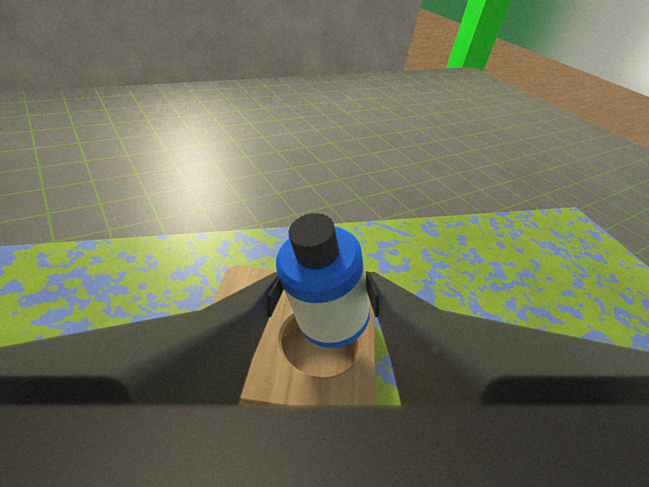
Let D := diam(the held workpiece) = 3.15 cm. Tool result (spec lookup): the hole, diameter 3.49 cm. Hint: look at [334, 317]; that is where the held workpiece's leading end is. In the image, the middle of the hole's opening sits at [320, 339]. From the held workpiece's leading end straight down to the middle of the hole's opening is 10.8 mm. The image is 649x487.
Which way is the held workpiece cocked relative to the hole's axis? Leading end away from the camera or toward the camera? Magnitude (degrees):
away, 10 degrees

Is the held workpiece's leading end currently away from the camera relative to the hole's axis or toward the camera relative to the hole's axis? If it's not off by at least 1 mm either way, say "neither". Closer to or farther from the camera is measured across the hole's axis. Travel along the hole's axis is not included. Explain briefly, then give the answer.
Leading end at [334, 317], hole at [320, 339]
Gap along the axis ≈ 10.8 mm
Pushed straight in, it lands at [330, 331]
Its miss has a component of 10.0 px away from the camera
Scale that way ≈ 1.83 px/mm
Offset = 10.0 / 1.83 = 5.5 mm
So: away

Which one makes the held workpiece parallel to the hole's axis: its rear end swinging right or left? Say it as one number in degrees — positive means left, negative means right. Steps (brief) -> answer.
Leading end at [334, 317]
50 mm back along its center line: [314, 240]
If it were straight, that would be at [356, 229]
The difference has a component of 38.1 px left
At about 2.86 px/mm, that's 38.1 / 2.86 = 13.3 mm
Its rear end leans asin(13.3 / 50) = 15° that way, so its leading end points right
So: -15
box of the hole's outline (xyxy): [281, 308, 358, 375]
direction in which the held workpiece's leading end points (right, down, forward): [0.15, 0.67, 0.73]
